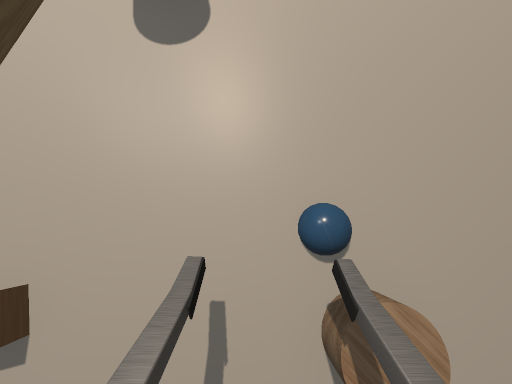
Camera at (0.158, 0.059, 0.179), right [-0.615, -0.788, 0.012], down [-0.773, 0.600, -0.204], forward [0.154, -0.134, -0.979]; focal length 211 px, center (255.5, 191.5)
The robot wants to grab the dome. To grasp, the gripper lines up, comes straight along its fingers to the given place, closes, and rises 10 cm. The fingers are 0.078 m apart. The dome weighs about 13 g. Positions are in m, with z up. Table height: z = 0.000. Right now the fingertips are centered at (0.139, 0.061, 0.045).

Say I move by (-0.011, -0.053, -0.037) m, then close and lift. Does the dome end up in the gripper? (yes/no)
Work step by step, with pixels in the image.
Open fingertips: (277, 225) and (373, 227)
Their height above the table: 0.007 m
Way in: clear.
The fingers overlap it by 0.017 m from their tips.
Width at the pads: 0.041 m
Once gripped, the pads press on it about 15° from head-on.
Weight: about 13 g
Center of mass: (326, 228)
The pads can hold that.
Answer: yes
